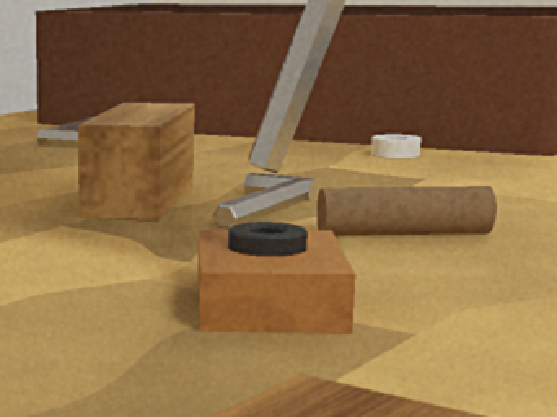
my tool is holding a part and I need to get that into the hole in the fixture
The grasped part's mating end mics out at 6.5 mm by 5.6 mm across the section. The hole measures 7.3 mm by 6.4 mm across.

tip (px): (262, 167)
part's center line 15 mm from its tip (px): (294, 85)
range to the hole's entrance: 23.2 cm
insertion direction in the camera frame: [0.01, 0.96, 0.28]
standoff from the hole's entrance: 12.5 mm
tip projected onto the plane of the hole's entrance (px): (260, 237)

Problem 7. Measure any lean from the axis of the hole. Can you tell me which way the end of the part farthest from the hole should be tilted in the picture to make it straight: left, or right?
Left

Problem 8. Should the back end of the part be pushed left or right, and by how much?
Left, 19°

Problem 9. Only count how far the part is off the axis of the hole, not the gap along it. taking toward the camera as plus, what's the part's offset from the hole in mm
+7.0 mm

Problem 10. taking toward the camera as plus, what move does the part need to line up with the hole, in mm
-7.0 mm
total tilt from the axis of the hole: 19 deg
